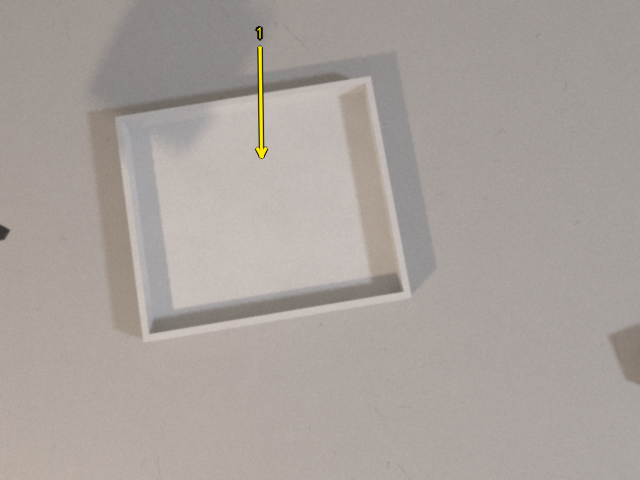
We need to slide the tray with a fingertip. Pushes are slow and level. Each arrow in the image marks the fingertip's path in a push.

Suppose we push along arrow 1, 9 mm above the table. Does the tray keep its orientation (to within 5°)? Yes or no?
Yes
